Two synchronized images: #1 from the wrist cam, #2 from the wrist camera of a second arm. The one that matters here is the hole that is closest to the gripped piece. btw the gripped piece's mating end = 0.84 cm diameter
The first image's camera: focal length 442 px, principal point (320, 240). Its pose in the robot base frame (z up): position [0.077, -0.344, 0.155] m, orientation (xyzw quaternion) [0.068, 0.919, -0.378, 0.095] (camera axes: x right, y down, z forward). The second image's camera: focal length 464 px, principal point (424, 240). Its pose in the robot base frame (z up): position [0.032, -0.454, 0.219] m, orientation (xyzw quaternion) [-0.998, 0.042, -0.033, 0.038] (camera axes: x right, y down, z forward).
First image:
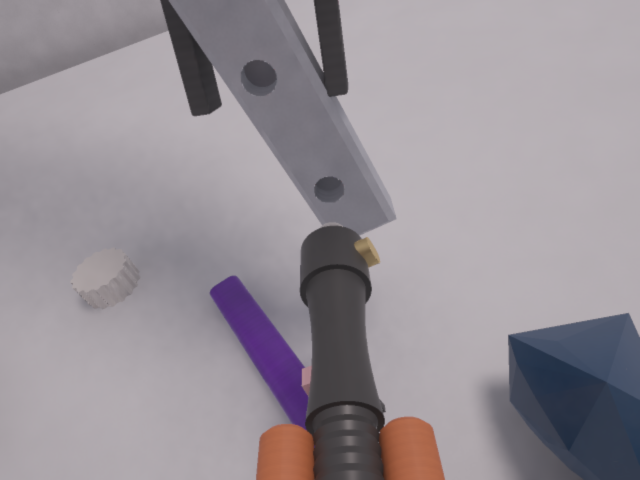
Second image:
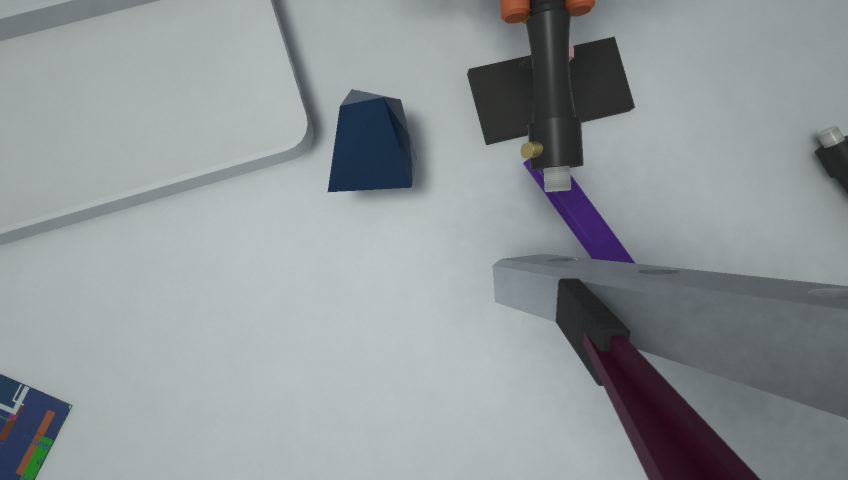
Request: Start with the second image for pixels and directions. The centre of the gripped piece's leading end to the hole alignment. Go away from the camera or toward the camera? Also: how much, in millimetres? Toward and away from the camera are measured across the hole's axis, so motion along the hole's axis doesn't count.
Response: Toward, 0.3 mm
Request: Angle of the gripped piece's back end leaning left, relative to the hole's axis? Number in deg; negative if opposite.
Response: 0
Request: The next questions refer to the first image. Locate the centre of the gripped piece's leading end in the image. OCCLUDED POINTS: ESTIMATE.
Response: (331, 234)
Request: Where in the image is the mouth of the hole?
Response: (329, 190)
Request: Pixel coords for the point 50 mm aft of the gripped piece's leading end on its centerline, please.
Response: (343, 397)
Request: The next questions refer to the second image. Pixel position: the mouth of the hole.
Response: (561, 259)
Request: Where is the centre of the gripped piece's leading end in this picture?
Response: (557, 191)
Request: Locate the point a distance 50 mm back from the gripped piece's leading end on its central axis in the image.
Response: (548, 35)
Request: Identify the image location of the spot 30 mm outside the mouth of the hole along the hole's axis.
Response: (556, 168)
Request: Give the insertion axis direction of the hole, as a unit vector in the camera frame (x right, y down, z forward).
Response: [0.08, 0.99, 0.06]
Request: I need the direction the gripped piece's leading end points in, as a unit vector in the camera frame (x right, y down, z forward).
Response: [0.08, 1.00, 0.06]
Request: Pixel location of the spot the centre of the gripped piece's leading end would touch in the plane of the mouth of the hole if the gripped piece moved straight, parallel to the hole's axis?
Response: (561, 259)
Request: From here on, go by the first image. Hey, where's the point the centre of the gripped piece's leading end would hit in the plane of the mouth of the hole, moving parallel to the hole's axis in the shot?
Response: (328, 191)
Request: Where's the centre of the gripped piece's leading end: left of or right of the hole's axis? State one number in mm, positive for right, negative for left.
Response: -0.2
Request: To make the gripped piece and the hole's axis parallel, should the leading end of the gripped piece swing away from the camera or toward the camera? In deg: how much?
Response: 0°
